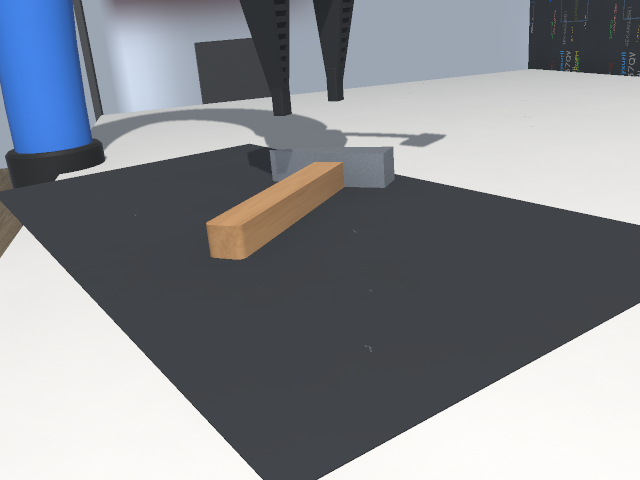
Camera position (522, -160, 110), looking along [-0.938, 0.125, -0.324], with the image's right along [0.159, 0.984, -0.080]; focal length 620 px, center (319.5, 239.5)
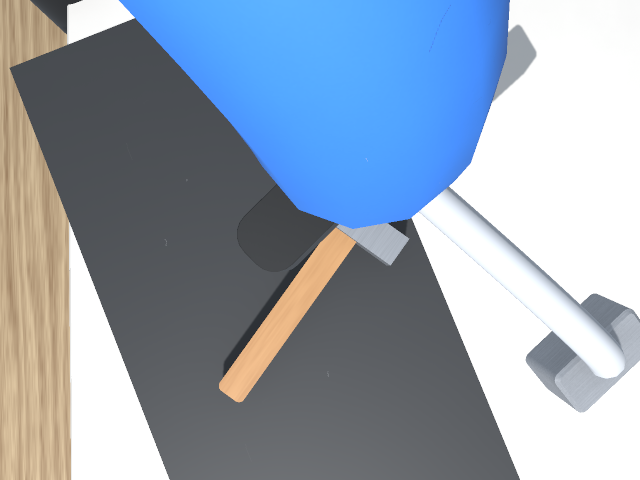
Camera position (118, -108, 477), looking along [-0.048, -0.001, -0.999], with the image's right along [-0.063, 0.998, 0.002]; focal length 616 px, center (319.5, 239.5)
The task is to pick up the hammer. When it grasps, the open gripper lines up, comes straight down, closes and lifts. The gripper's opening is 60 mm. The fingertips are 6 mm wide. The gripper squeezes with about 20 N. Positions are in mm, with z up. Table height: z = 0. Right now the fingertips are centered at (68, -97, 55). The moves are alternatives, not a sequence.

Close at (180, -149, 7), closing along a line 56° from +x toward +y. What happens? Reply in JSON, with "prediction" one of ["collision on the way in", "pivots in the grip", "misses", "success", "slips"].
{"prediction": "pivots in the grip"}

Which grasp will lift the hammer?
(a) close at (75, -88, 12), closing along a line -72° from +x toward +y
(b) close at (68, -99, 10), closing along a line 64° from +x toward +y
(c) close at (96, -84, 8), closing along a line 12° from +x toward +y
(a)

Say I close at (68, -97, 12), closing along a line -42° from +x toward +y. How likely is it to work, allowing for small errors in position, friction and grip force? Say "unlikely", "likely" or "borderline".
likely

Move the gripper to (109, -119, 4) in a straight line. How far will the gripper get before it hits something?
About 42 mm

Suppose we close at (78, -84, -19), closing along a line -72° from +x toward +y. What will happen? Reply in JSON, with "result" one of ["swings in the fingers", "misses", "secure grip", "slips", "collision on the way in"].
{"result": "collision on the way in"}

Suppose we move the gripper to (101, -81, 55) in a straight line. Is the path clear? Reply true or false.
true

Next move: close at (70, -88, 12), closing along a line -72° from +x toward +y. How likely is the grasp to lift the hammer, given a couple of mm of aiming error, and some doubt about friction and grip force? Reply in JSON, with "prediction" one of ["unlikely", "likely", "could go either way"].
{"prediction": "likely"}

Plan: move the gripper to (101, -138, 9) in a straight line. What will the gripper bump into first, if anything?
The hammer

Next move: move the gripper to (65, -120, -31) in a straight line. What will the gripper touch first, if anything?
The table
